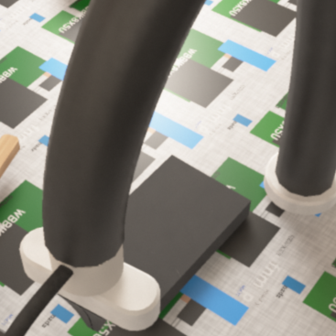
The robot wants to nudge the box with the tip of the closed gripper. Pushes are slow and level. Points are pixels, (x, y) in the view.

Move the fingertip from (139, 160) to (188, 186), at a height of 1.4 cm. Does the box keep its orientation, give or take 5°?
No

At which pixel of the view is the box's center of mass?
(162, 232)

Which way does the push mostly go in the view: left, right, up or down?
right
